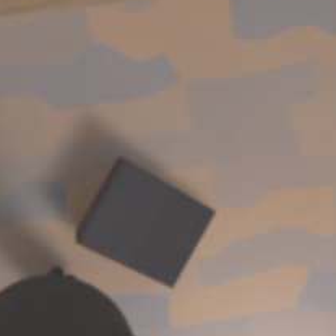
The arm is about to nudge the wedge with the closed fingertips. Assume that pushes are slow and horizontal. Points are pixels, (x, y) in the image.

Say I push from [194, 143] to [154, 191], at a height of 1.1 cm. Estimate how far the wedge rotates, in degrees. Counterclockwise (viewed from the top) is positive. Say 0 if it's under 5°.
0
